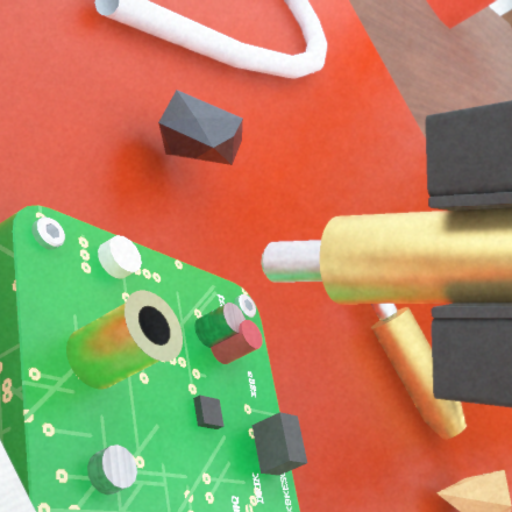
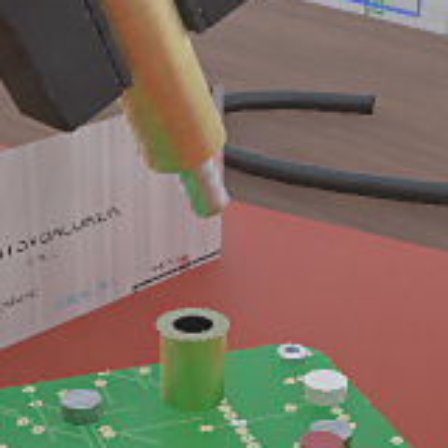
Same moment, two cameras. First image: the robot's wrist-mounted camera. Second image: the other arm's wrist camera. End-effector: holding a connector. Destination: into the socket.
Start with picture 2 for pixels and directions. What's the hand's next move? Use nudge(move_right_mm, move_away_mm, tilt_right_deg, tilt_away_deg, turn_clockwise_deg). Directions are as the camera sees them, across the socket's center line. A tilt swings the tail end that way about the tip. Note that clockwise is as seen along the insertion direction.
nudge(-2.7, 1.8, 19, 14, 0)
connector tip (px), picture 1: [269, 262]
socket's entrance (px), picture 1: [154, 325]
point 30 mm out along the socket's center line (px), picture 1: [326, 232]
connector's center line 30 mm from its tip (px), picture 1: [478, 256]
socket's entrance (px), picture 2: [192, 324]
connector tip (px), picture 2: [211, 209]
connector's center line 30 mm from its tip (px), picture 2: [136, 29]
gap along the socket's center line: 19 mm
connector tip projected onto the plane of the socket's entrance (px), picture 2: [211, 330]
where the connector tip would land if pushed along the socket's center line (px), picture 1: [166, 317]
